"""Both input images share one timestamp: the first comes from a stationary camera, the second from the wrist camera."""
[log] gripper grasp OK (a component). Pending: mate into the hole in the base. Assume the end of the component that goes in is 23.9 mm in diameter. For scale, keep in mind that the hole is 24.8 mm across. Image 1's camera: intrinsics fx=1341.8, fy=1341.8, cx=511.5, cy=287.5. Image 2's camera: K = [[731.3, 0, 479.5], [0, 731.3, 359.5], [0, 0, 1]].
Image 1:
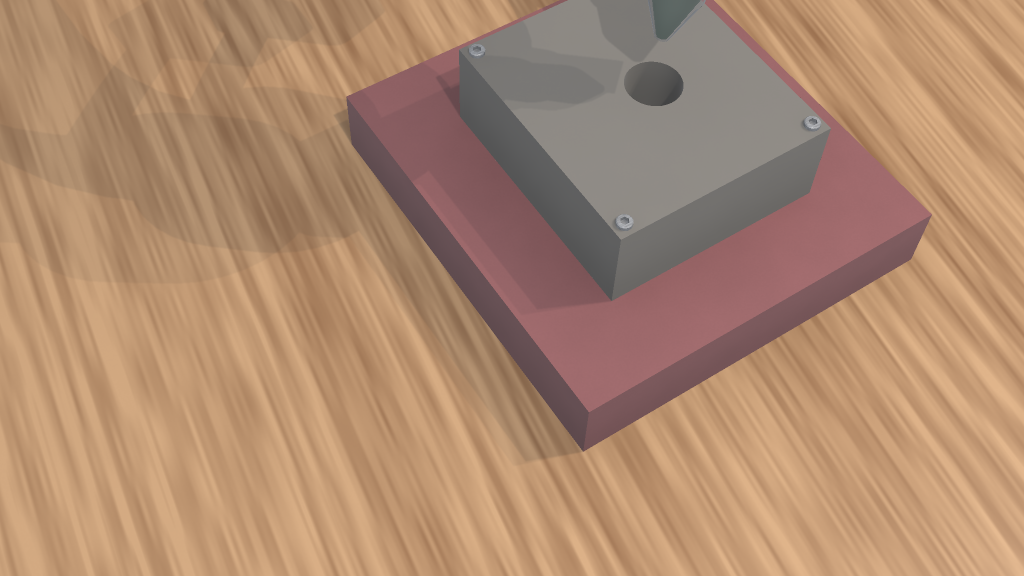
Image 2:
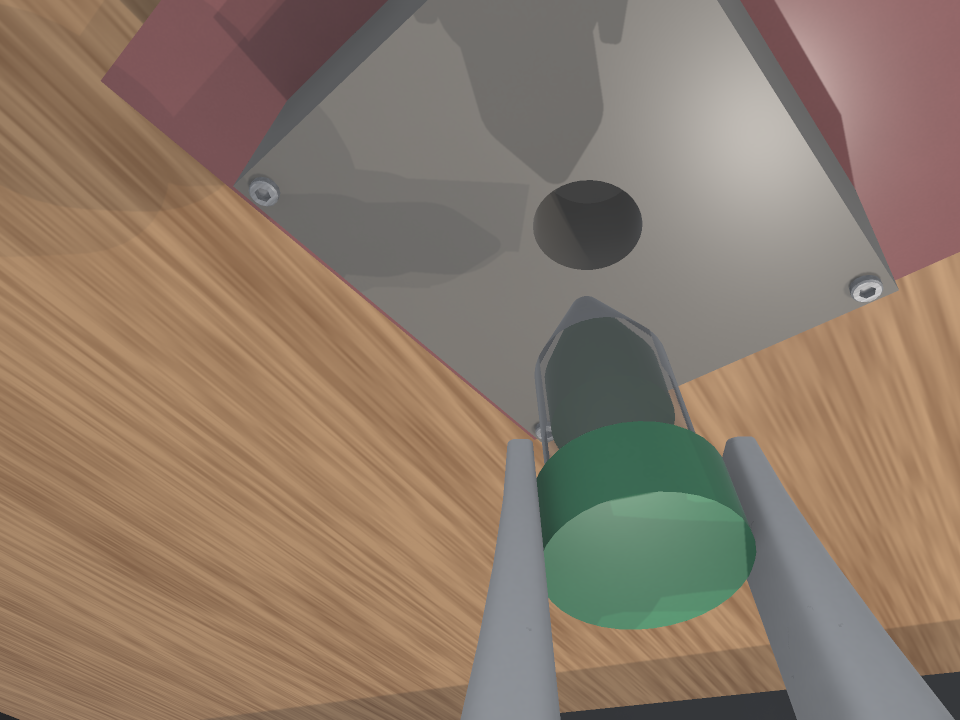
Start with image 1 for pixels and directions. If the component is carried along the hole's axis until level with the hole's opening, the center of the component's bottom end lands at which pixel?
(653, 84)

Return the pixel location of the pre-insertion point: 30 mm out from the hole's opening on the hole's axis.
(662, 31)

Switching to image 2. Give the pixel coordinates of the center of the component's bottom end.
(585, 308)

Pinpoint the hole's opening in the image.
(587, 227)

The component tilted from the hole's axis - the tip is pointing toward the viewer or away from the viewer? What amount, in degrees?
9° away

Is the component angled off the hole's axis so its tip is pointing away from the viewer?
Yes

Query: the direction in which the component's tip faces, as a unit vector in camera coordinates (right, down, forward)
[-0.01, -0.59, 0.80]

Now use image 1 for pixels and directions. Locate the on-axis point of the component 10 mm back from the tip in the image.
(668, 16)

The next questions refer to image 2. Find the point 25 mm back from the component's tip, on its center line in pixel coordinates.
(603, 384)

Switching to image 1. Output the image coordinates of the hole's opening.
(653, 83)

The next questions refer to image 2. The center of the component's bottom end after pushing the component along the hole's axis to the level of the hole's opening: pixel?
(587, 228)

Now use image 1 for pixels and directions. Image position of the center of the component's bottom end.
(661, 37)

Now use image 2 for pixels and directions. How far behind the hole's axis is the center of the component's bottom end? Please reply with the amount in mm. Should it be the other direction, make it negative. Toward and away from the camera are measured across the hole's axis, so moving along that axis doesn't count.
+0.4
